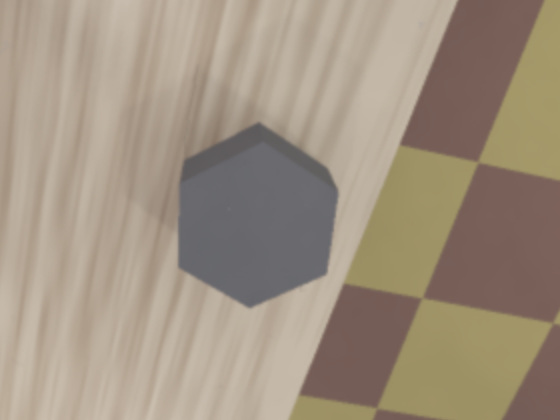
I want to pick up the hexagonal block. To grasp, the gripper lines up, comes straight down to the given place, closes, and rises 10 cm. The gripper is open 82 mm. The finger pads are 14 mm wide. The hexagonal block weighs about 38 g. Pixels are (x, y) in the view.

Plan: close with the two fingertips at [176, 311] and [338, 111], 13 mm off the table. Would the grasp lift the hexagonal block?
Yes
